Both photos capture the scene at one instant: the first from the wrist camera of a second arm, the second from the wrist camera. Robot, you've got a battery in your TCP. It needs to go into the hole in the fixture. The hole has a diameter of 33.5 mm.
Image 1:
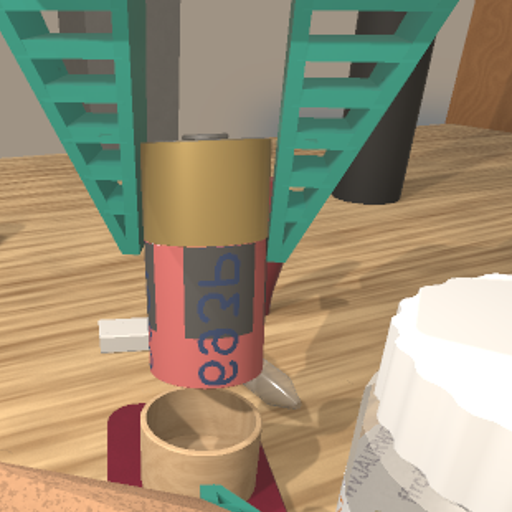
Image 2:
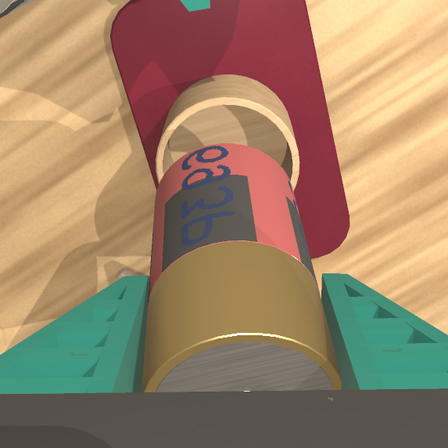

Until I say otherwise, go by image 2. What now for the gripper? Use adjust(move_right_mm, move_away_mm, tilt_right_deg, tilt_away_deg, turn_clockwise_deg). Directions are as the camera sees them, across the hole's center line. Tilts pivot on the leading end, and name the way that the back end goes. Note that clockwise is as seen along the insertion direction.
adjust(0.5, -3.2, -4, -8, 0)
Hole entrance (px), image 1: (201, 416)
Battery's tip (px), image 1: (206, 367)
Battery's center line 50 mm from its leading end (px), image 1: (205, 186)
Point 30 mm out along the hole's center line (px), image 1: (205, 327)
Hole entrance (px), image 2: (227, 167)
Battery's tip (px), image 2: (224, 203)
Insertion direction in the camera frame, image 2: [-0.01, -0.37, 0.93]
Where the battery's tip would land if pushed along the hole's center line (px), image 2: (225, 178)
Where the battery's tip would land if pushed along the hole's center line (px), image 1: (203, 411)
